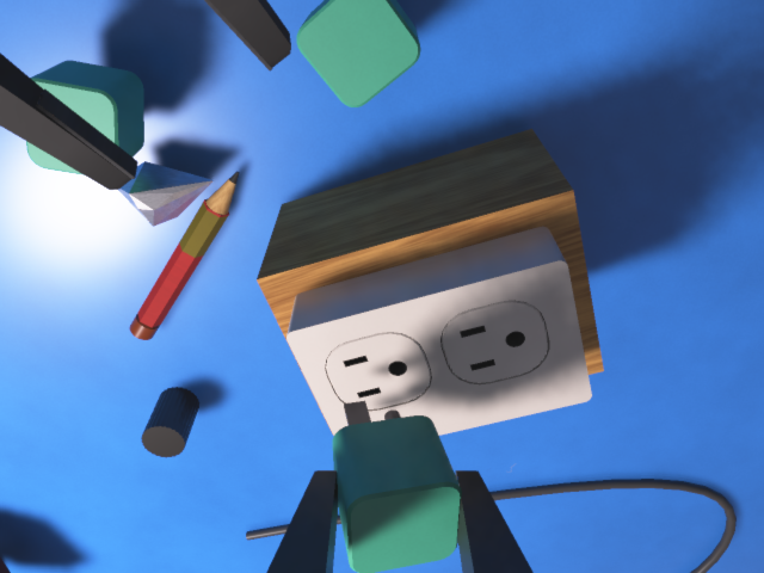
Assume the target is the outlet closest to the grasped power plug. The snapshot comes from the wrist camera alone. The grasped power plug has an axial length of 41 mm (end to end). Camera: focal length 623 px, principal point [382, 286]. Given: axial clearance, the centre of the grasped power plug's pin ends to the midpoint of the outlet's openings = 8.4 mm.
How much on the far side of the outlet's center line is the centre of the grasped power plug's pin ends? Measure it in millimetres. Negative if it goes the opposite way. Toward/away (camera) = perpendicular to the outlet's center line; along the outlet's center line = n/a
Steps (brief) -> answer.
Tip at [372, 417], outlet at [378, 373]
Gap along the axis ≈ 8.4 mm
Pushed straight in, it lands at [372, 398]
Its miss has a component of 25.4 px to the far side
Scale that way ≈ 2.55 px/mm
Offset = 25.4 / 2.55 = 10.0 mm
So: 10.0
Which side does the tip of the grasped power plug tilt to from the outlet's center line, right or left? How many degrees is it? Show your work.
Tip at [372, 417]
30 mm back along its center line: [395, 495]
If it were straight, that would be at [370, 501]
The difference has a component of 24.4 px right
At about 3.95 px/mm, that's 24.4 / 3.95 = 6.2 mm
Its rear end leans asin(6.2 / 30) = 12° that way, so its tip points left
So: left, 12°
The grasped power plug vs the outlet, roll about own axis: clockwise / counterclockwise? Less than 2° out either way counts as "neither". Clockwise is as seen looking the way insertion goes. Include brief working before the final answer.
Across its tip, its midline runs from [344, 421] to [399, 413]
Matched to the outlet, that would run from [346, 428] to [398, 407]
So it's rolled about 18° clockwise
So: clockwise
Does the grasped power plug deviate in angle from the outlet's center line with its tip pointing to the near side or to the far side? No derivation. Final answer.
far side
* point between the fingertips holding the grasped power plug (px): [396, 486]
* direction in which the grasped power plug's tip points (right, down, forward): [-0.21, -0.48, 0.86]
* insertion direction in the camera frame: [0.00, -0.52, 0.85]
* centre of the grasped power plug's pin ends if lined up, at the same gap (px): [378, 392]
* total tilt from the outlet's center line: 12°
